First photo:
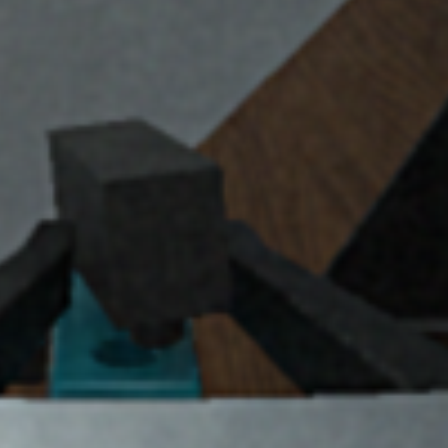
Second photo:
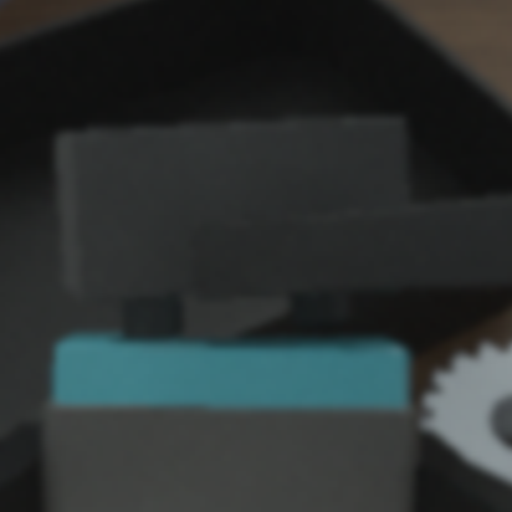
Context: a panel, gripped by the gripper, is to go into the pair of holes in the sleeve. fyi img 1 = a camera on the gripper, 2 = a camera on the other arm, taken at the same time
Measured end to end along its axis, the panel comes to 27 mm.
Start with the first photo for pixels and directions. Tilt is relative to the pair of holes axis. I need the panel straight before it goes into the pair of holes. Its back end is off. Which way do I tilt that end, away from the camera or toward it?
Toward the camera.

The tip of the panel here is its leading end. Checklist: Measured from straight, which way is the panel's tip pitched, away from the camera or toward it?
The tip is pitched 4° toward the camera.

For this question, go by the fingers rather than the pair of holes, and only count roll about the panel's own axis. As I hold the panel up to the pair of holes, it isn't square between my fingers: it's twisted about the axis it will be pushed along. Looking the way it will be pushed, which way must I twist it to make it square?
Clockwise

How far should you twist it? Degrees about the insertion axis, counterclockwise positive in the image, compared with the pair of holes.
-13

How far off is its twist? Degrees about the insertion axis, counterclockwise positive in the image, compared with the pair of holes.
+13

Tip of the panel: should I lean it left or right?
Left.

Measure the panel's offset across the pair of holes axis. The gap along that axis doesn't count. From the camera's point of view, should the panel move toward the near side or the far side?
Toward the far side.

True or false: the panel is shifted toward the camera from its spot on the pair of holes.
True

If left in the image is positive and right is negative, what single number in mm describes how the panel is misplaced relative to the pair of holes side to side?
-2 mm
